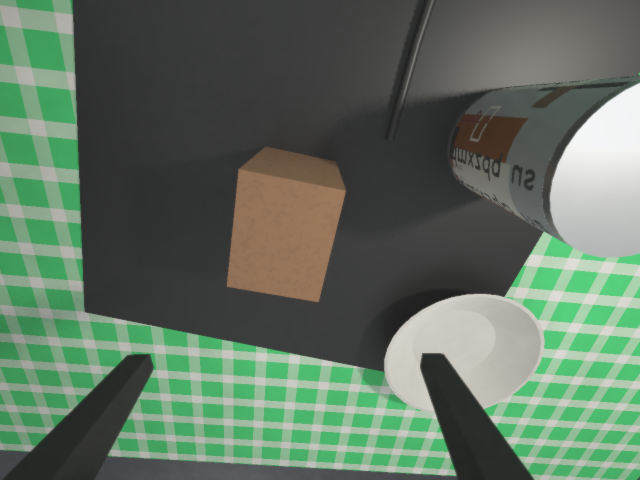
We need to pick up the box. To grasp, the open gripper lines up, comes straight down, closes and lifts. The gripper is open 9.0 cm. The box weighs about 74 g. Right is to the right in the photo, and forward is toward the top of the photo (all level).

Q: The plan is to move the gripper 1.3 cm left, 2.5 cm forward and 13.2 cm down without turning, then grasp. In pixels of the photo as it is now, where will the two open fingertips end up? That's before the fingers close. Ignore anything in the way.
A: [218, 188] and [348, 188]

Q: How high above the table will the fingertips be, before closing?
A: 2.2 cm

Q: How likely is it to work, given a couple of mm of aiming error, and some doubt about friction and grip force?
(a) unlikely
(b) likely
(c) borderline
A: b

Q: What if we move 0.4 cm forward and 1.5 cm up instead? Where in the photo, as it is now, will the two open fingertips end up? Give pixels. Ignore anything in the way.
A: [123, 391] and [439, 389]

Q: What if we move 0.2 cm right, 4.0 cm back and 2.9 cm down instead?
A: [205, 378] and [395, 377]

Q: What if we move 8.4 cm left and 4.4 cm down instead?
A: [15, 290] and [211, 289]

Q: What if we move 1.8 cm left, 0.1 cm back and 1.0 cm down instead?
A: [117, 341] and [363, 340]

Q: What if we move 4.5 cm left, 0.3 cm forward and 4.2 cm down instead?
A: [97, 285] and [295, 285]

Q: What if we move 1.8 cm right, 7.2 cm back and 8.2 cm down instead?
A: [262, 349] and [396, 349]

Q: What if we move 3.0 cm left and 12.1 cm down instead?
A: [193, 228] and [324, 228]
